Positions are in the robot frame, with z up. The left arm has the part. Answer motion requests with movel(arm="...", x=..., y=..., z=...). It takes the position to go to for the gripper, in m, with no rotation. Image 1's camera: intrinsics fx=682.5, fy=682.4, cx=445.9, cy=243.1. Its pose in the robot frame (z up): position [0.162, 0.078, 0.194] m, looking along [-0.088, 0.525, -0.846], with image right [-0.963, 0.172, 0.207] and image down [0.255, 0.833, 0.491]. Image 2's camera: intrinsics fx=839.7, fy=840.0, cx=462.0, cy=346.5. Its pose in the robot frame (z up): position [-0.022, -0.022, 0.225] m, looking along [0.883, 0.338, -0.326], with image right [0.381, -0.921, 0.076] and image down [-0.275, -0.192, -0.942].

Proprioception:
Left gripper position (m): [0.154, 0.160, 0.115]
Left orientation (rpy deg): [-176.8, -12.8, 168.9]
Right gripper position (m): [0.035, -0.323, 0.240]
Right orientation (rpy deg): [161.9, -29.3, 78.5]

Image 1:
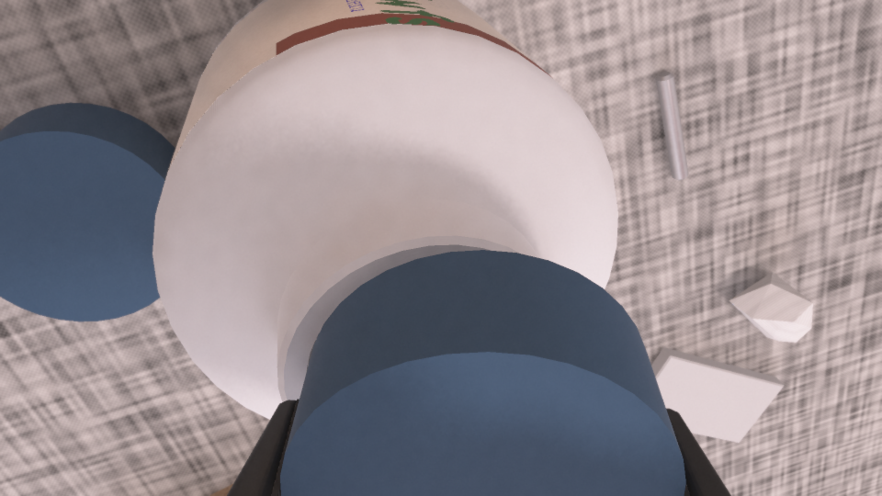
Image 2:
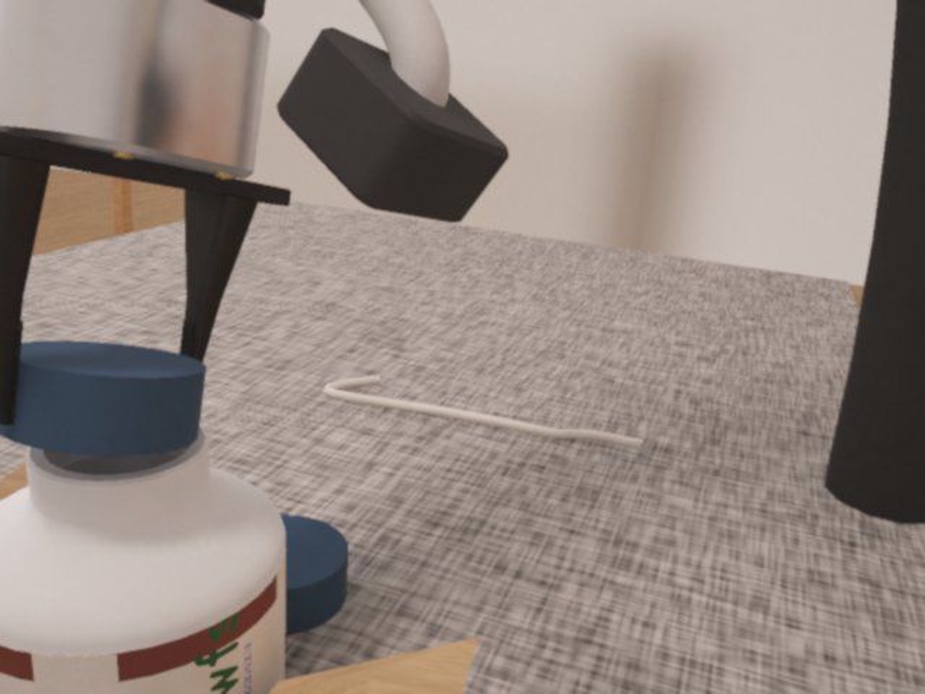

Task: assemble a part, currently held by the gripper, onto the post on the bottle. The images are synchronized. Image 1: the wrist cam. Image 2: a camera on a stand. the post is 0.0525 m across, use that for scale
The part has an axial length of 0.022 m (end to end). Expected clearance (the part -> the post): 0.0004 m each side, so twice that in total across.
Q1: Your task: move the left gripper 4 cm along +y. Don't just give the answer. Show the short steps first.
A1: Now at [0.154, 0.160, 0.115]
Move by [0.000, 0.040, 0.000]
x: 0.154 + 0.000 = 0.154
y: 0.160 + 0.040 = 0.200
z: 0.115 + 0.000 = 0.115
Answer: movel(arm="left", x=0.154, y=0.200, z=0.115)
